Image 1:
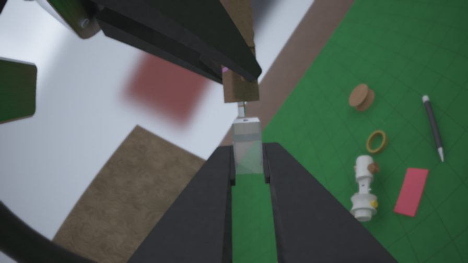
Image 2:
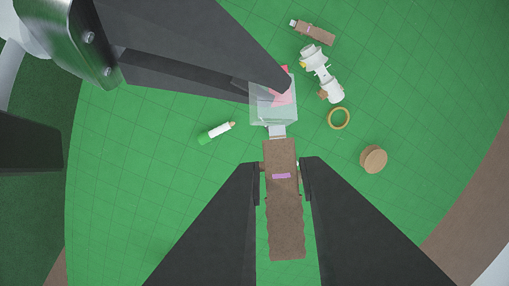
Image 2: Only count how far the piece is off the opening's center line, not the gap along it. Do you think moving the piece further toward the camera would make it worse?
Yes
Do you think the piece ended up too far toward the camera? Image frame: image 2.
Yes
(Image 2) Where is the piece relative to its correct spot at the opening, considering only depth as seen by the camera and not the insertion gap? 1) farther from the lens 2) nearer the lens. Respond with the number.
2
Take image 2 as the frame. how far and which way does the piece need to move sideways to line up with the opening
1 mm left
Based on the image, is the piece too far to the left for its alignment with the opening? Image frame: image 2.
No
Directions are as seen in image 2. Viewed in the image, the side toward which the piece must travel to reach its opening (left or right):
Left
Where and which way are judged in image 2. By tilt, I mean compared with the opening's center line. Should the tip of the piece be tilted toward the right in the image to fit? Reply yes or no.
yes
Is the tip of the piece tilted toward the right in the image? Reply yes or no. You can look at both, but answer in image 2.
no
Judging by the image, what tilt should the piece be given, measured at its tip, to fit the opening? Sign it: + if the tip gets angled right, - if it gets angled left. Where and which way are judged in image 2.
3°
